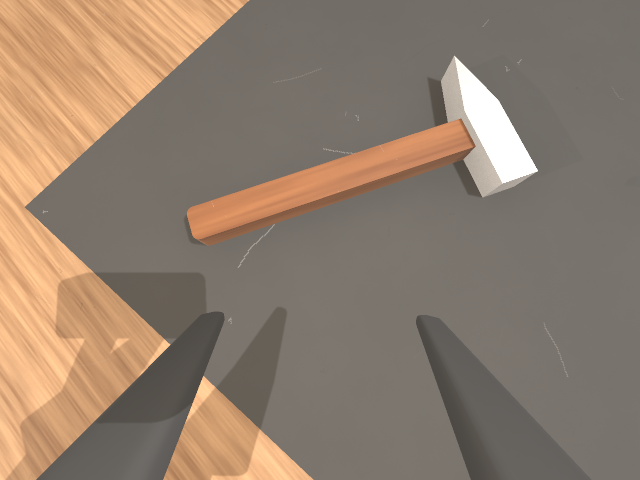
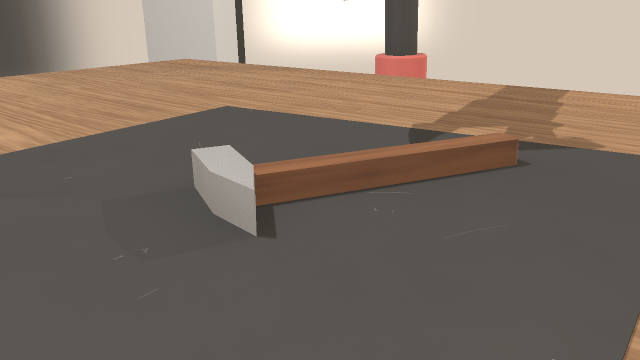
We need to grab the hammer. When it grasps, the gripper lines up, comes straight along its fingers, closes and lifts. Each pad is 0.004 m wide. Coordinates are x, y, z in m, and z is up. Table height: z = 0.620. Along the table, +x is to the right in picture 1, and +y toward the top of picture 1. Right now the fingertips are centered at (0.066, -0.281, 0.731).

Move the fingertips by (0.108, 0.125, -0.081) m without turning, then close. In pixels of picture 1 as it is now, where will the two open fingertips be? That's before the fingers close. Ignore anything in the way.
(450, 110) and (536, 111)

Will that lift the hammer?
No.
